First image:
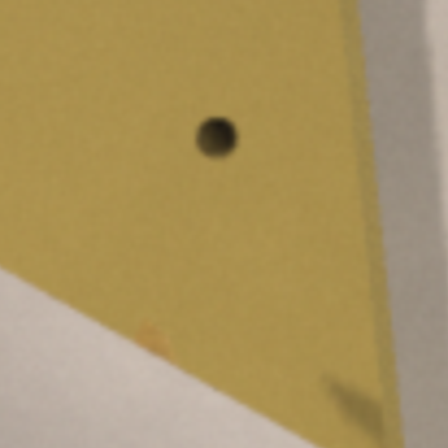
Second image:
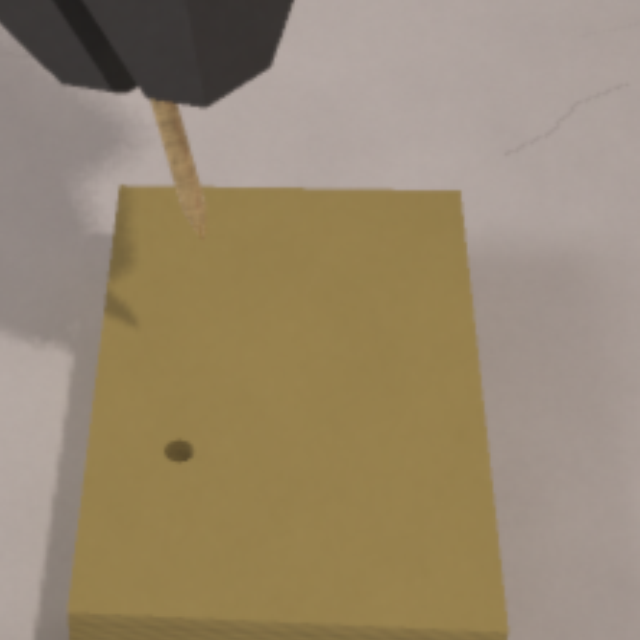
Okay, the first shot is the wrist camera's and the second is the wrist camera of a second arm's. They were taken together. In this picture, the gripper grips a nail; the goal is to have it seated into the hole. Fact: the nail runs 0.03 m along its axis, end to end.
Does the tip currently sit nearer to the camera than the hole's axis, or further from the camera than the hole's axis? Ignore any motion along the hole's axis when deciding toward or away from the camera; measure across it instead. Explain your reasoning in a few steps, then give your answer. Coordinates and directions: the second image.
The second image: tip at (203, 239), hole at (179, 451)
The first image: tip at (145, 322), hole at (216, 138)
Let g be the gap along the axis, d the offset away from the second image's camera, and s the offset to the right in the second image
s ≈ 2.6 mm
In the second image it looks 21.8 mm out along the axis: 0.68 g + 0.73 d - 0.01 s = 21.8
In the first image it looks 5.9 mm across the axis (down is positive): 0.85 d - 0.53 s = 5.9
Solving: g = 22.9 mm, d = 8.6 mm
=> further
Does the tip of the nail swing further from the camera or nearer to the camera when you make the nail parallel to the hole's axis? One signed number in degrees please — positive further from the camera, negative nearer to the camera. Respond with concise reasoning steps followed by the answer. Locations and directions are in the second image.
If it were straight, the nail would be seen about 50° from end-on
It's seen about 64° from end-on
Its back end leans 64 - 50 = 14° further from the camera, so its tip points nearer to the camera
=> +14
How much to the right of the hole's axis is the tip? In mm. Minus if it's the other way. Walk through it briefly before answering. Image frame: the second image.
Tip at (203, 239), hole at (179, 451)
Gap along the axis ≈ 22.8 mm
Pushed straight in, it lands at (202, 395)
Its miss has a component of 23.5 px to the right
Scale that way ≈ 9.01 px/mm
Offset = 23.5 / 9.01 = 2.6 mm
=> +2.6
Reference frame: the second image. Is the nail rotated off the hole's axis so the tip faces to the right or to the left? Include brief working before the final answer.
Tip at (203, 239)
10 mm back along its center line: (178, 153)
If it were straight, that would be at (203, 161)
The difference has a component of 25.2 px to the left
At about 10.05 px/mm, that's 25.2 / 10.05 = 2.5 mm
Its back end leans asin(2.5 / 10) = 14° that way, so its tip points to the right
=> right
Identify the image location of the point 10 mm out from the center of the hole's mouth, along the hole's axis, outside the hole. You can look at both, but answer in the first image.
(194, 159)
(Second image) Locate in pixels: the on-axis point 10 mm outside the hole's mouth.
(178, 386)
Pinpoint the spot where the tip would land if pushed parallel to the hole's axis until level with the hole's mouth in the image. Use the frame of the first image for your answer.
(203, 252)
